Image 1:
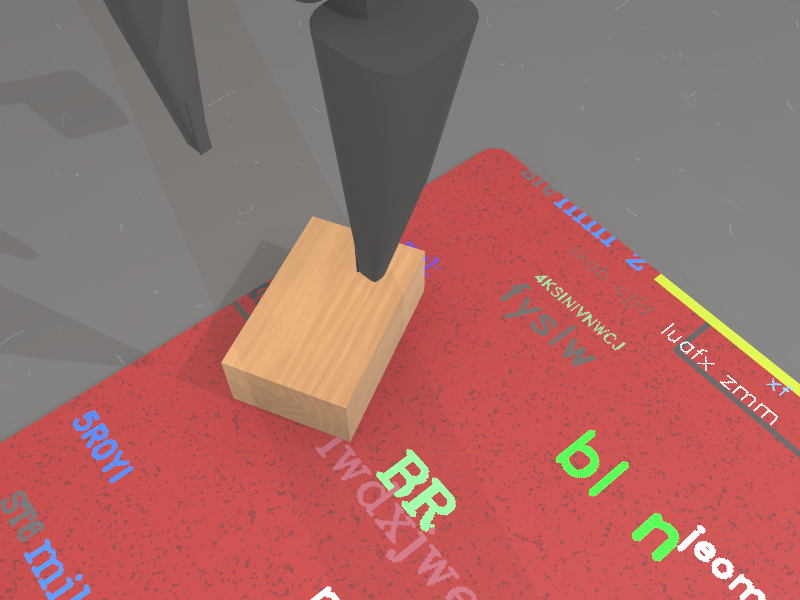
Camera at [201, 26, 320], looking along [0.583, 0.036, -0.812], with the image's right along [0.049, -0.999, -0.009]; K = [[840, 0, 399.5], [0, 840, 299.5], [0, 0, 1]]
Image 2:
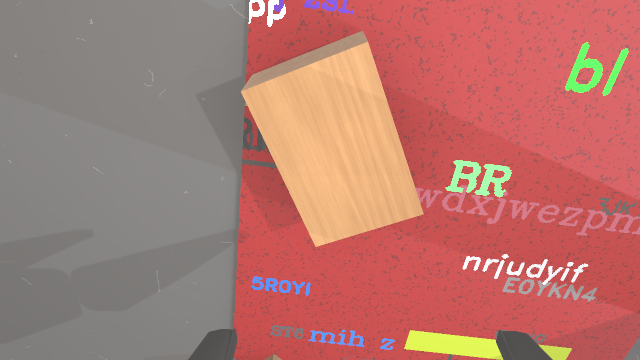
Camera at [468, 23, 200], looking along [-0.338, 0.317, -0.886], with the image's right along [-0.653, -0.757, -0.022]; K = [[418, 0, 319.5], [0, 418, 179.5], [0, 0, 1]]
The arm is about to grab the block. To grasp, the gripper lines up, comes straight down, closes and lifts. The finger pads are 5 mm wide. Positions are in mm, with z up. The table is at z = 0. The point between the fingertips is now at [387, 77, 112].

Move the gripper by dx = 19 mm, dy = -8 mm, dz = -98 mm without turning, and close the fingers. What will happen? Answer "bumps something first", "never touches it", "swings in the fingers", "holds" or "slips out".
holds
